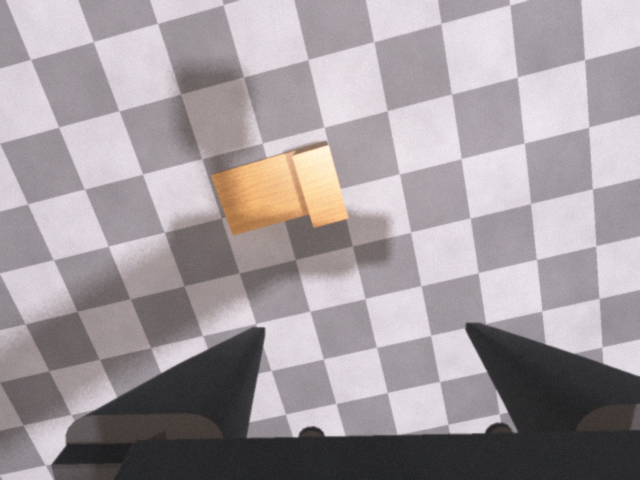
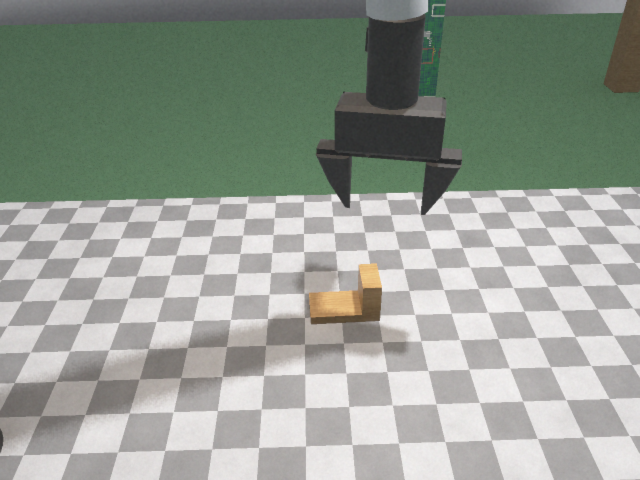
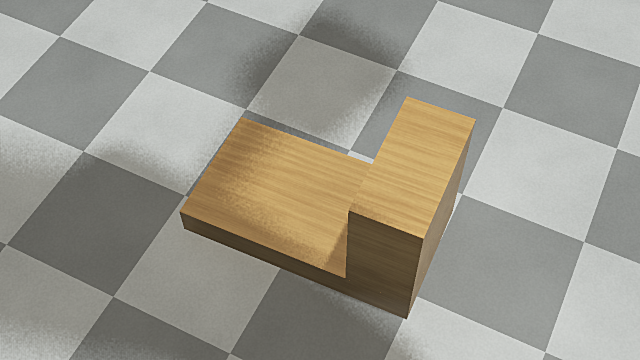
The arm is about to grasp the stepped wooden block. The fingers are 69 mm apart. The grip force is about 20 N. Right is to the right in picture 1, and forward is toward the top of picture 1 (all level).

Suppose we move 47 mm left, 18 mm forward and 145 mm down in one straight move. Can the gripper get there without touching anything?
No

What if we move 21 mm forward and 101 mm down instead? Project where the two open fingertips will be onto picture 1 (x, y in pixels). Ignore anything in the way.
(286, 209) and (408, 206)

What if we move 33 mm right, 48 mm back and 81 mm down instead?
(344, 334) and (466, 332)

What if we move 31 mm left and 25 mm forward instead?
(167, 264) and (377, 259)

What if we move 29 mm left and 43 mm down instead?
(211, 283) and (367, 280)

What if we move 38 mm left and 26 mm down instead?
(179, 299) and (349, 295)

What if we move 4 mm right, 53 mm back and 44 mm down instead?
(290, 384) and (432, 381)

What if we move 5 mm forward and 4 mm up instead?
(263, 324) and (471, 320)

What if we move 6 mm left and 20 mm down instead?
(255, 305) and (431, 301)
